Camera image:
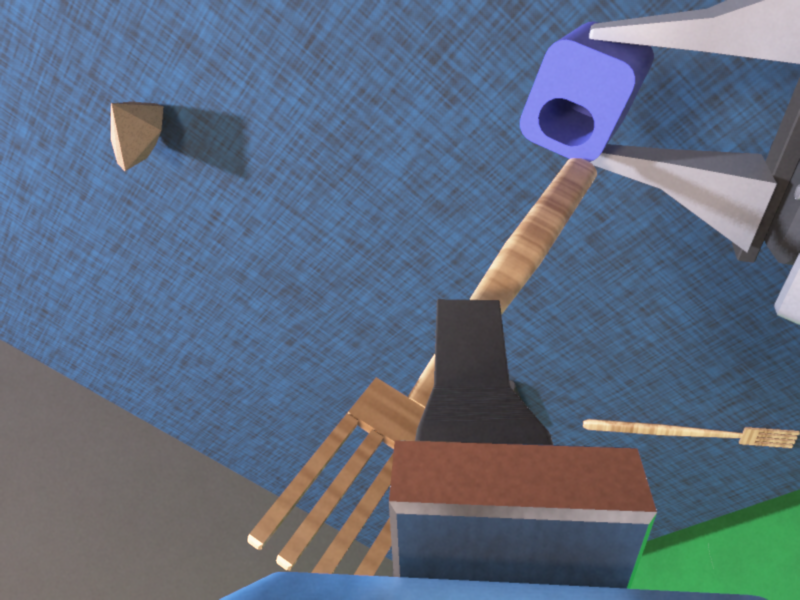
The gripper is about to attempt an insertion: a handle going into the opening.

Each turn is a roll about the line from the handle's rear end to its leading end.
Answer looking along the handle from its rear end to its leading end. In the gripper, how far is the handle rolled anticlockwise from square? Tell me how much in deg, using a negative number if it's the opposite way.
-19

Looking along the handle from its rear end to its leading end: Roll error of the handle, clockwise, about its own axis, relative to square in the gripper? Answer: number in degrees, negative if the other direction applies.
19

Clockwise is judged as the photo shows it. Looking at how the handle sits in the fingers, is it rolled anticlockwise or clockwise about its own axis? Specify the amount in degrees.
Clockwise, 19°
